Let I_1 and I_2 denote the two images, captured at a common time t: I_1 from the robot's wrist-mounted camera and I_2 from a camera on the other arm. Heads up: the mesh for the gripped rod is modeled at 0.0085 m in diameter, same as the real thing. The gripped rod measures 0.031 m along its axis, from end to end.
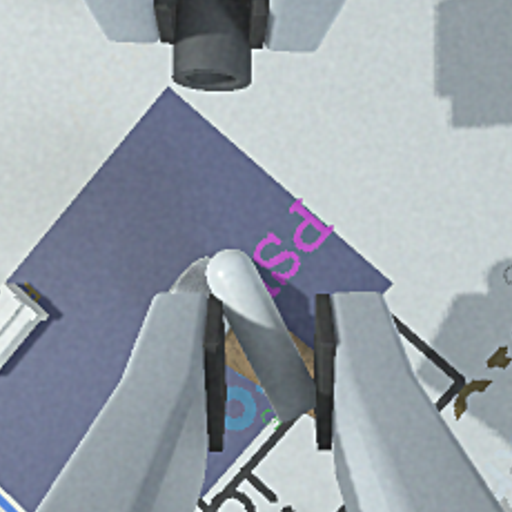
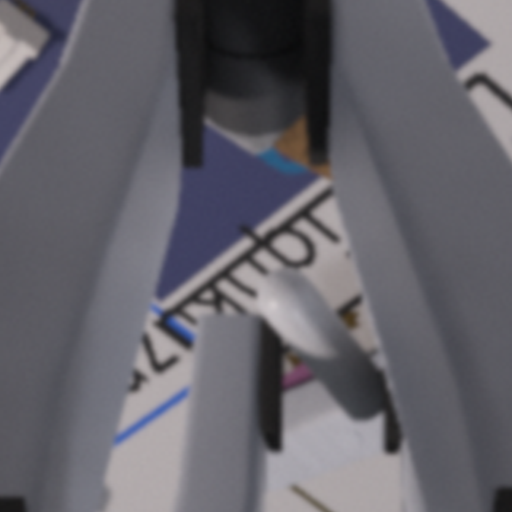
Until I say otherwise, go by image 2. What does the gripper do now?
Tilt the gripped rod's back end 28.8° left and 2.7° towards the camera, pivoting on its tip. Move the gripped rod 2.2 mm left and 2.0 mm away from the camera. Then push it straight in.

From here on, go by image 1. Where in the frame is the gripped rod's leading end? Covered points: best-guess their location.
(219, 252)

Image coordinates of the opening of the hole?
(211, 80)

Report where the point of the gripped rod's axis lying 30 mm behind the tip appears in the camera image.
(299, 406)

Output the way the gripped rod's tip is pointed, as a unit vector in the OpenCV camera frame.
[-0.45, -0.89, -0.08]

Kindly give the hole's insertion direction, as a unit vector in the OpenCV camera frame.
[0.03, -1.00, 0.00]

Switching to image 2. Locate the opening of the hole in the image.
(254, 105)

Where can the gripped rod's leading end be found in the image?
(272, 279)

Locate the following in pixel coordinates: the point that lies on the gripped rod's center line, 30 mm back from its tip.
(365, 395)

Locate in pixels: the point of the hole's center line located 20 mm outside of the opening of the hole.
(256, 219)

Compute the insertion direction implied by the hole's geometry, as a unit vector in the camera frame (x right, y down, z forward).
[-0.01, -0.84, -0.54]

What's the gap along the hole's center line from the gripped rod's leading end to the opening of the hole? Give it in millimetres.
29.7 mm

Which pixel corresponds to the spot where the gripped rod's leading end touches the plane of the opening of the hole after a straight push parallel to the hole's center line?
(271, 113)

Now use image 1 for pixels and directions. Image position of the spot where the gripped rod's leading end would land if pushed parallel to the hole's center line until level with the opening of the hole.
(224, 78)

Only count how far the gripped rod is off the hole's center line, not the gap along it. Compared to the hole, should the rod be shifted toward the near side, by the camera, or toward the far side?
Toward the far side, 2.0 mm.
